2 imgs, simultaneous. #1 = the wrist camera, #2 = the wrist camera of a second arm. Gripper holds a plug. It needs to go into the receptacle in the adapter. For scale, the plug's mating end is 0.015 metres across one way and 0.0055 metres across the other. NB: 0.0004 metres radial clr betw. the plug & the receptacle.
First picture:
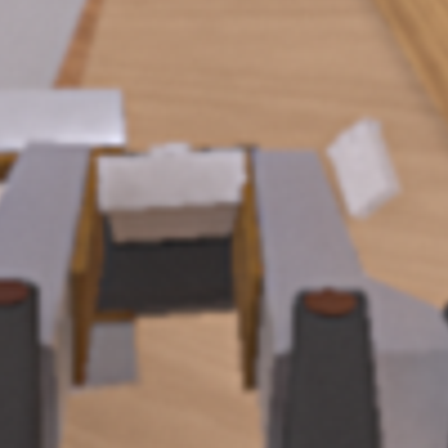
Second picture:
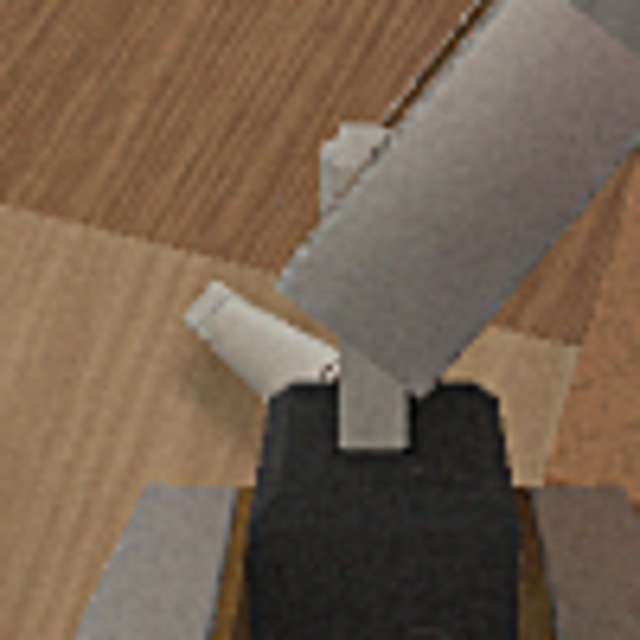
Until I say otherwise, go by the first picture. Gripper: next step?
It's lined up and straight, so push it straight in.
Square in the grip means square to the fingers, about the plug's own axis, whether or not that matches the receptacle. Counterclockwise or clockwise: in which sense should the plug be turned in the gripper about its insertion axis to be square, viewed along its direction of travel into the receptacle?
Clockwise
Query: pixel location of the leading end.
(171, 217)
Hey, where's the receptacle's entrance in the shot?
(171, 219)
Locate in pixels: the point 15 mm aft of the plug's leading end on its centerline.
(171, 195)
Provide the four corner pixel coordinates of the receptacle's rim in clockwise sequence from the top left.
(109, 199), (229, 192), (232, 239), (112, 246)
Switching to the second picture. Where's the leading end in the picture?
(373, 419)
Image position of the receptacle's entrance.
(376, 420)
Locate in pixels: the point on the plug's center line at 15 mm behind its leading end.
(372, 250)
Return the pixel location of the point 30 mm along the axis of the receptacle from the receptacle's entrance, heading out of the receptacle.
(375, 74)
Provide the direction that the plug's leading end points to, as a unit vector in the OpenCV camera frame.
[0.00, 0.97, 0.23]
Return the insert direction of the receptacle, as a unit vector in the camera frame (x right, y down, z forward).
[0.00, 0.97, 0.23]
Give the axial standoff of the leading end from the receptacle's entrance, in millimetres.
0.2
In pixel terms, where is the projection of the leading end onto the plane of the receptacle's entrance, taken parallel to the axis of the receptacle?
(373, 420)
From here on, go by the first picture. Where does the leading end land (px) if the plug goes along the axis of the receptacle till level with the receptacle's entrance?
(171, 217)
